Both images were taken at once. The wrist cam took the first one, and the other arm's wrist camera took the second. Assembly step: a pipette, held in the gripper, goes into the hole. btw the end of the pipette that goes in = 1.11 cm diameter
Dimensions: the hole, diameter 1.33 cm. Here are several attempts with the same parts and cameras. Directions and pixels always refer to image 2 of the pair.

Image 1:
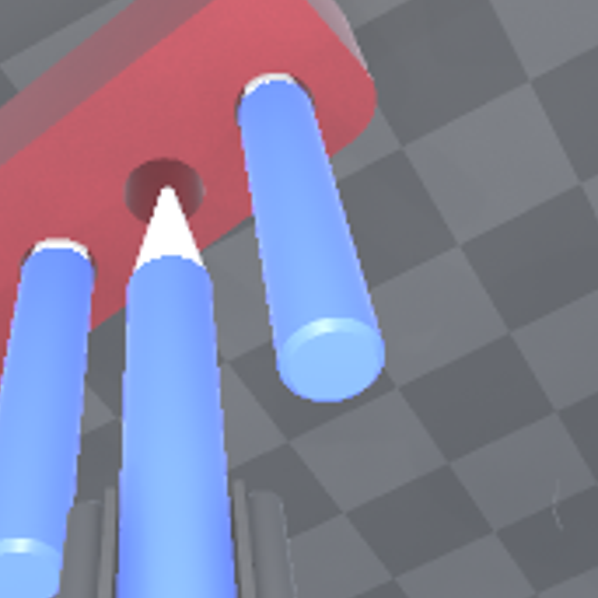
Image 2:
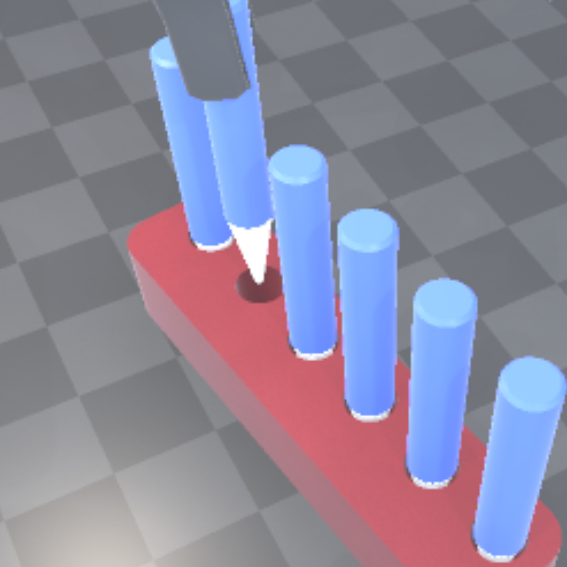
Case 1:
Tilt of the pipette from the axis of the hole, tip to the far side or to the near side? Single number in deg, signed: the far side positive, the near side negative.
0
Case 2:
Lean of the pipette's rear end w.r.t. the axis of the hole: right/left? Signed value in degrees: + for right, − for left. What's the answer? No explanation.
0
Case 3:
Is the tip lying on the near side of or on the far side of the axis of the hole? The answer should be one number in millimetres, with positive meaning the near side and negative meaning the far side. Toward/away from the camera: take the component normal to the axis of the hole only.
-0.7
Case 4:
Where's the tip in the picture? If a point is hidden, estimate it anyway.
(259, 280)
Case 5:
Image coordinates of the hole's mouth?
(261, 284)
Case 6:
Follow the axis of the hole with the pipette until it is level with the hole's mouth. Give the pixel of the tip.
(259, 282)

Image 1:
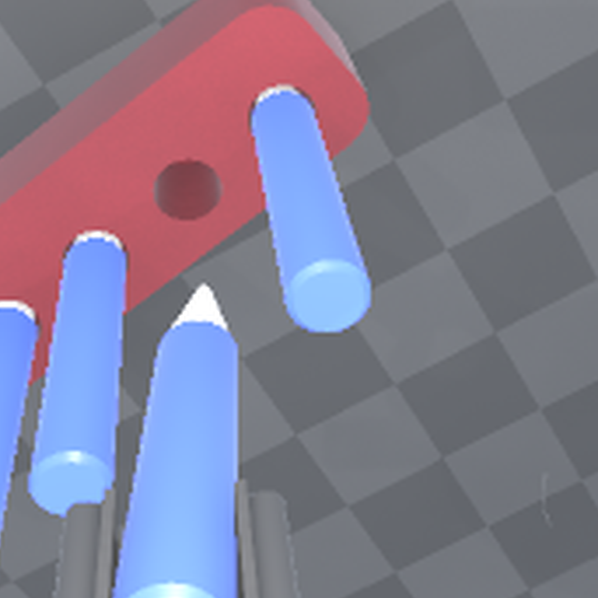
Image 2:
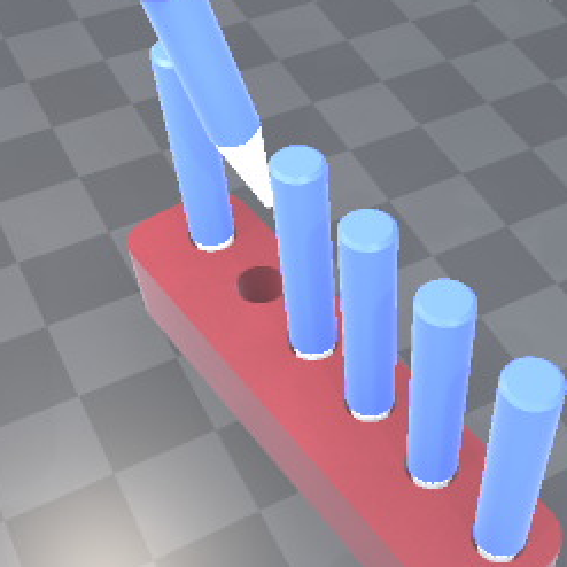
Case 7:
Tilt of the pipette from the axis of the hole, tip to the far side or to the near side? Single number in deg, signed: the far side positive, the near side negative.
2
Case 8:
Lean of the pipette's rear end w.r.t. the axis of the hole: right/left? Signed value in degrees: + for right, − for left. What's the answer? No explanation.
-13
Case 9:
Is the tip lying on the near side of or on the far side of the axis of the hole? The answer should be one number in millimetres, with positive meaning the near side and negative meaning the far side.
-1.2
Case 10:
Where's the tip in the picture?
(269, 203)
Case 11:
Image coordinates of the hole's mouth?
(261, 284)
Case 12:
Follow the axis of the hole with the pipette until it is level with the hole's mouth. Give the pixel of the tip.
(278, 278)

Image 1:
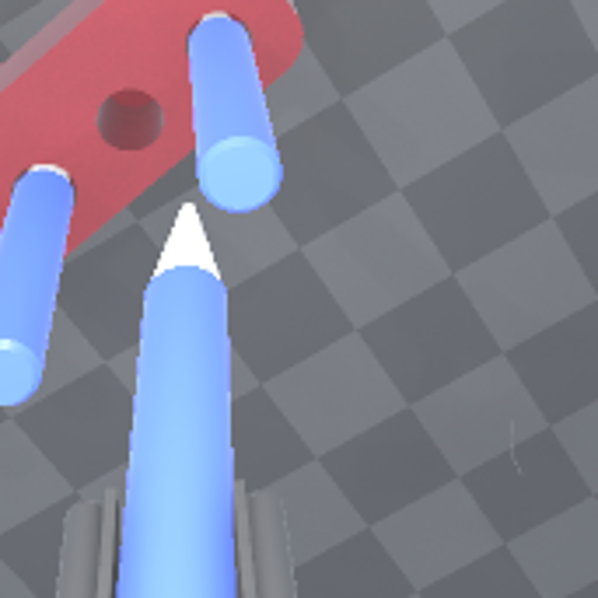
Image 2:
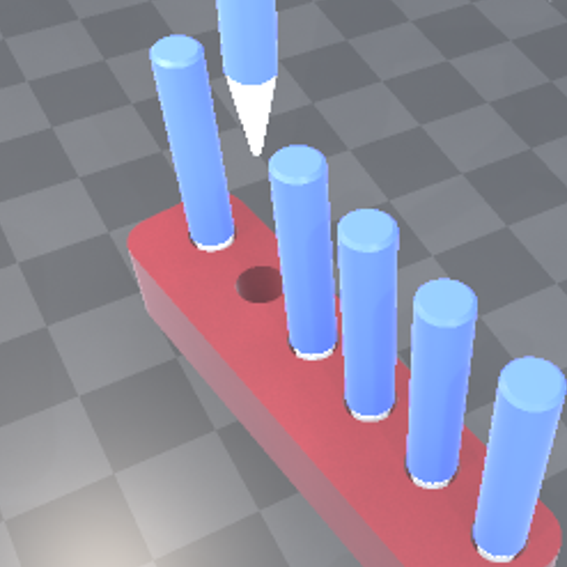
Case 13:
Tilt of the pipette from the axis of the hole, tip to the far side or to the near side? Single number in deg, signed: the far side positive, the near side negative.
3
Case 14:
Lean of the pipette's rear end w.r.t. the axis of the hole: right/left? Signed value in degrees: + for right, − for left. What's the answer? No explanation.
3
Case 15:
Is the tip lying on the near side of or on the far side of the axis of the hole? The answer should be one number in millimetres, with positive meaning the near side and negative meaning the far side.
-10.1
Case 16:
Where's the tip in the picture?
(256, 151)
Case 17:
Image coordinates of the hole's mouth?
(261, 284)
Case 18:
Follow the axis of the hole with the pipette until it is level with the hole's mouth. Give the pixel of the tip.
(270, 255)

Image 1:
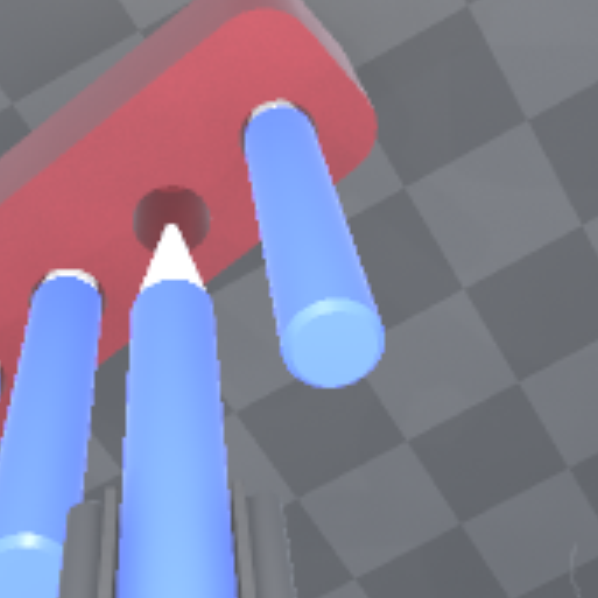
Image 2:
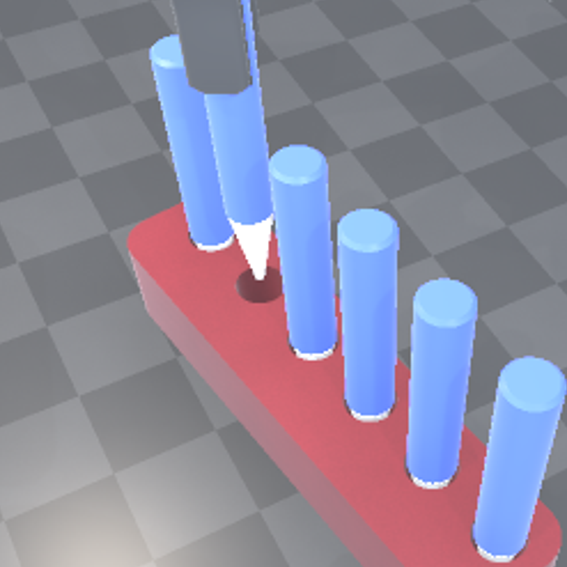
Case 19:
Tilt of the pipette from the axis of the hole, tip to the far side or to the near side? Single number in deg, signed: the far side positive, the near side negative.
0
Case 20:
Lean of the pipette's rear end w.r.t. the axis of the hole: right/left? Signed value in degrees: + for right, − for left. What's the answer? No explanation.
0
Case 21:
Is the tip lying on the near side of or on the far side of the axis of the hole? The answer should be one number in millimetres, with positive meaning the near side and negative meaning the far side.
0.0
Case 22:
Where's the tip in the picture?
(260, 276)
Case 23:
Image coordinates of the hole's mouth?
(261, 284)
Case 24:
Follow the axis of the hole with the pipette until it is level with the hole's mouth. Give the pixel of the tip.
(261, 284)
